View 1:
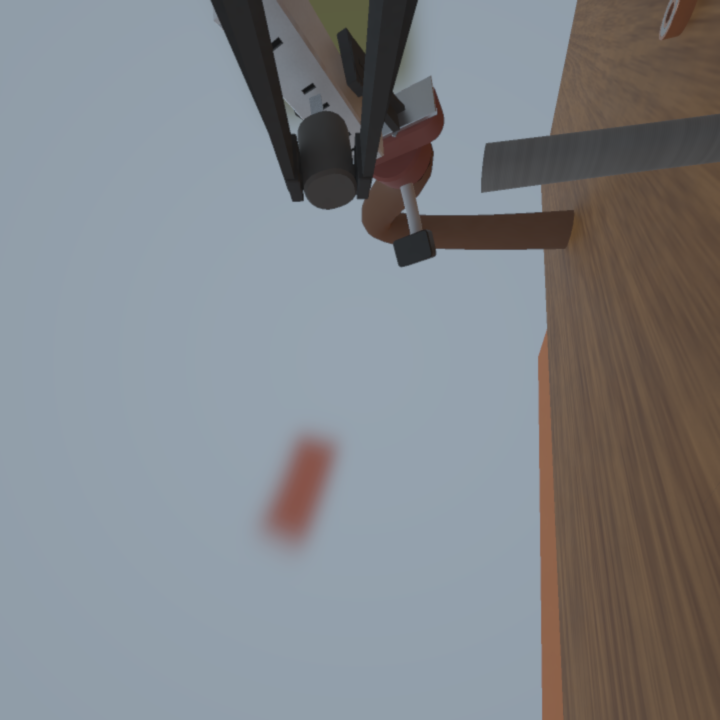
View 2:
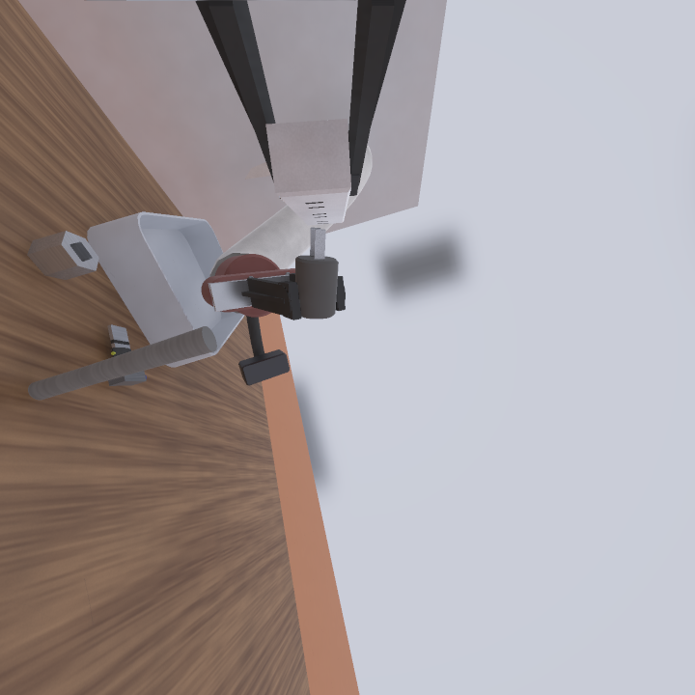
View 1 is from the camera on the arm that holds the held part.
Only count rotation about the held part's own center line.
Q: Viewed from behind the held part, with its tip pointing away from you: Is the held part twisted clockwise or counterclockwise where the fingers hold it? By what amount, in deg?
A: Counterclockwise, 16.9 degrees

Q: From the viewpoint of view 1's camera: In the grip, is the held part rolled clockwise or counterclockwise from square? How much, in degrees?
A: Counterclockwise, 16.9 degrees
